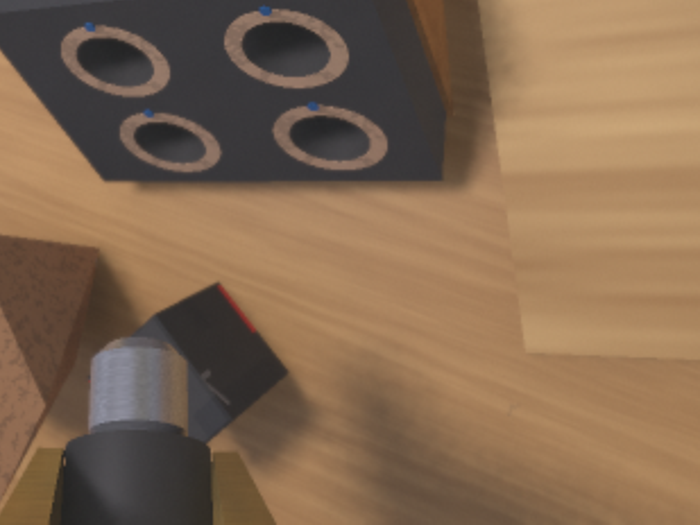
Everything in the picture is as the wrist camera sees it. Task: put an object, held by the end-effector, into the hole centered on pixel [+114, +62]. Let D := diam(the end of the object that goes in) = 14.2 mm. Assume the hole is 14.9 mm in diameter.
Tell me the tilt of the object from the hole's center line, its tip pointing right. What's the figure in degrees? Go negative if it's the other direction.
-13.5
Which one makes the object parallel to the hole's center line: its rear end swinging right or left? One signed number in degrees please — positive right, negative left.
-13.5
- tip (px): (139, 348)
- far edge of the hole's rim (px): (110, 84)
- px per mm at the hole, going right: 5.4
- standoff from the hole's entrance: 48.9 mm
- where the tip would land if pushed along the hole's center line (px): (205, 86)
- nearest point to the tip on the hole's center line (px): (30, 316)
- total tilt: 13.5 degrees
